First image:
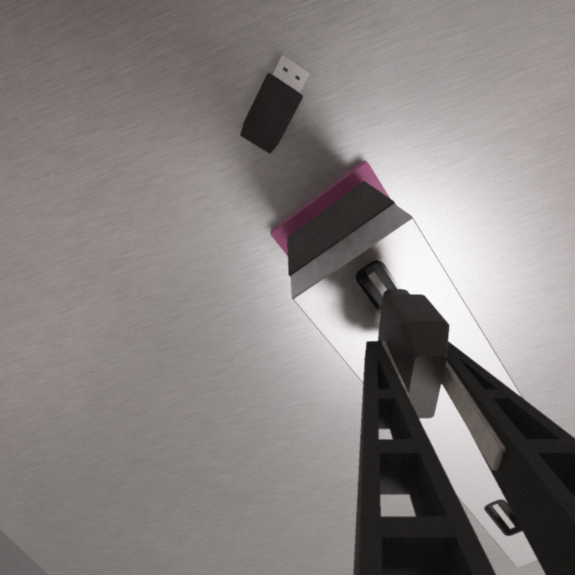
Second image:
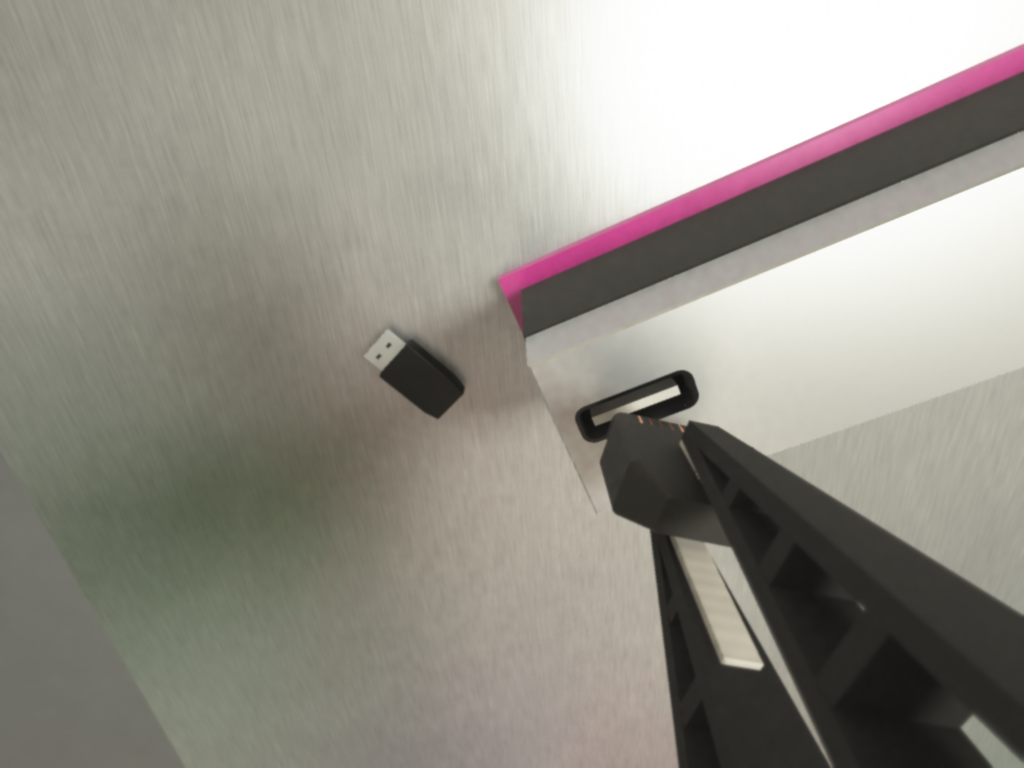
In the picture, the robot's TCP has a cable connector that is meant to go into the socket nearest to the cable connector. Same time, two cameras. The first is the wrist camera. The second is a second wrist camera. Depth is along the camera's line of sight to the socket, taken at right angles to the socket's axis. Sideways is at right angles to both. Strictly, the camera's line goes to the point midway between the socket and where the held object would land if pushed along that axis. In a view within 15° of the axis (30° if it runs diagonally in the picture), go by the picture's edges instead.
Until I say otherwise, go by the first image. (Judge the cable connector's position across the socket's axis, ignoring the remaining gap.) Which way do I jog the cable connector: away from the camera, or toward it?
toward
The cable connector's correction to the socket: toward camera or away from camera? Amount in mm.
Toward camera, 3.6 mm.
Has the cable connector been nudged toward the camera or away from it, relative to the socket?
Away from it
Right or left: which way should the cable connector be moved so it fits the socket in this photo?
right
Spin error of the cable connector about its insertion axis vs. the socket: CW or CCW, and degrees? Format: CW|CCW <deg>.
CW 37
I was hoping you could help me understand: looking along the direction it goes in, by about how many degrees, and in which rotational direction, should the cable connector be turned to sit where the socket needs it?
37° counterclockwise
